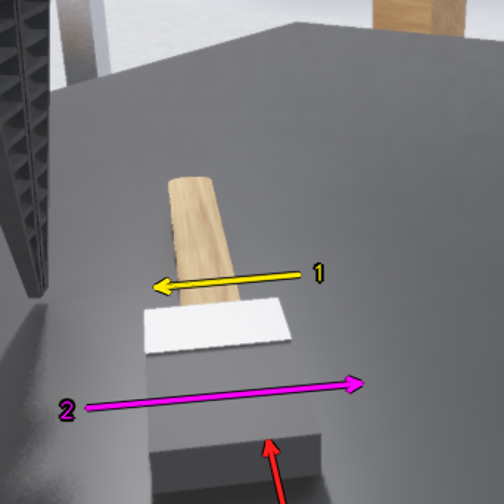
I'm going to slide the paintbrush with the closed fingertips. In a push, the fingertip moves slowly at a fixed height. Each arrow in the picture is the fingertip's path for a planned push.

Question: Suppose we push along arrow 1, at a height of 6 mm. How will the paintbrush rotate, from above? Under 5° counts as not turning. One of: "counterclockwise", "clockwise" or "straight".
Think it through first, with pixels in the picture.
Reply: The push goes from [298, 274] to [156, 287].
In the picture, it goes mostly left.
The center of mass is at [211, 312].
The push's line passes above the center of mass.
Pushing left, above the center of mass, turns it counterclockwise.
Answer: counterclockwise
